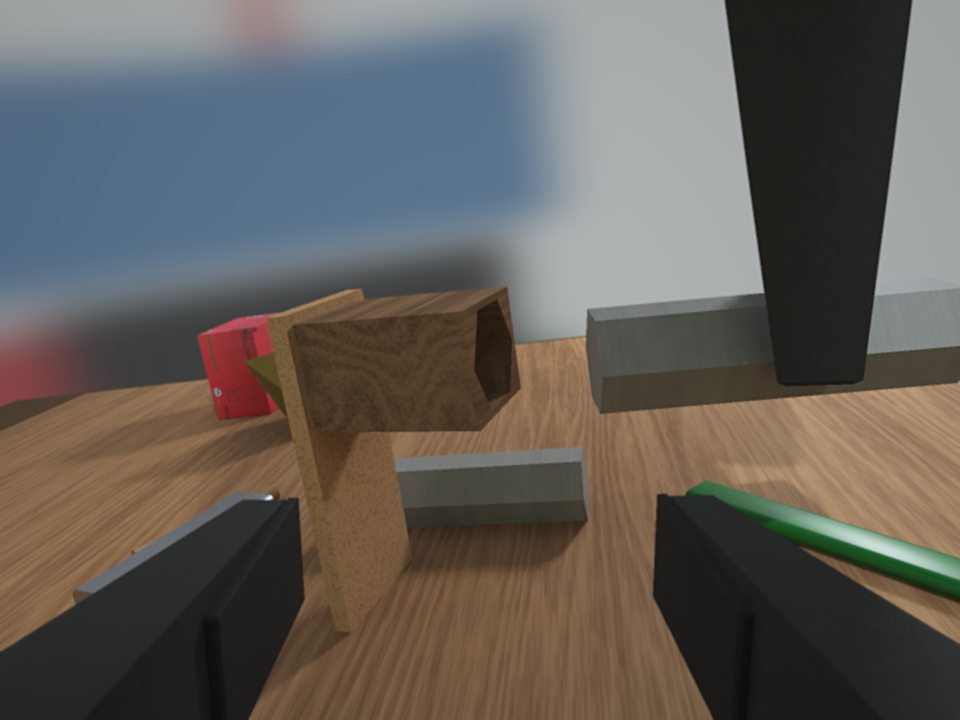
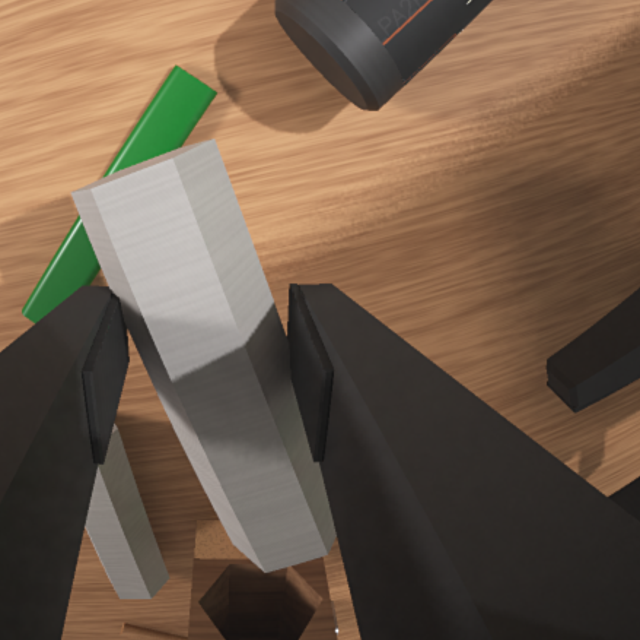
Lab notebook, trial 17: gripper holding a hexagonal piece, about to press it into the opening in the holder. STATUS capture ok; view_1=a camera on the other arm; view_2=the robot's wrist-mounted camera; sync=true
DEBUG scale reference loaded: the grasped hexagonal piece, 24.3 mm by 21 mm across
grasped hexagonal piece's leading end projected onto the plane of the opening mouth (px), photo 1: [489, 365]
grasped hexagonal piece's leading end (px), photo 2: [290, 528]
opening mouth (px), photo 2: [260, 602]
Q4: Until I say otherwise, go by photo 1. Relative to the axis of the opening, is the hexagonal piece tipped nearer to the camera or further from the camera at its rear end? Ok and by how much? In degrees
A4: 20° further
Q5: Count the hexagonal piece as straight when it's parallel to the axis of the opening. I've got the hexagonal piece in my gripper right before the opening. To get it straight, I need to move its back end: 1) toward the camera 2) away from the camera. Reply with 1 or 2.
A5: 1
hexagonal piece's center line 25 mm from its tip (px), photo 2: [251, 438]
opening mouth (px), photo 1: [494, 353]
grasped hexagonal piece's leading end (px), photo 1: [593, 360]
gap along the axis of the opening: 25 mm
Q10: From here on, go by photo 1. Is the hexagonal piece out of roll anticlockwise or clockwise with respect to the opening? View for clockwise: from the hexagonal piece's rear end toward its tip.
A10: anticlockwise
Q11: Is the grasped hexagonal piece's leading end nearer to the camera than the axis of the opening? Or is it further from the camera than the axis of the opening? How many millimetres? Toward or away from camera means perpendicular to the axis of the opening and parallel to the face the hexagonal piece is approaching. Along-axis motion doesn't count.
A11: 4 mm nearer
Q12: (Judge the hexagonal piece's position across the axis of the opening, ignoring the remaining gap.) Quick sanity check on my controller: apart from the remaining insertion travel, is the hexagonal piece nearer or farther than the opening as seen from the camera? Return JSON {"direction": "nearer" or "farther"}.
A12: {"direction": "nearer"}
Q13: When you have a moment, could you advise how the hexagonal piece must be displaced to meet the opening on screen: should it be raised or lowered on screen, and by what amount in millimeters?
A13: Raised, 3 mm
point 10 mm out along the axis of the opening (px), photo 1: [534, 351]
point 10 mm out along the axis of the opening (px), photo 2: [263, 577]
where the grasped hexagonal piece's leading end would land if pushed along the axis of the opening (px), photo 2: [281, 596]
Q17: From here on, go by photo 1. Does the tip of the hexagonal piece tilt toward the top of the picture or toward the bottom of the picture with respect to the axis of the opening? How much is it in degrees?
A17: 2° down
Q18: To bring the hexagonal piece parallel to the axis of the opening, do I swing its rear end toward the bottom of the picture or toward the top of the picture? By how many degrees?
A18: 2° down
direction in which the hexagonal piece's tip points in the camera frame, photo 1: [-1.00, 0.09, 0.03]
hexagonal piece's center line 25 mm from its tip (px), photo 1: [705, 350]
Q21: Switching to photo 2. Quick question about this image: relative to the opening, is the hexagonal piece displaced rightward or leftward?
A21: It's displaced rightward.
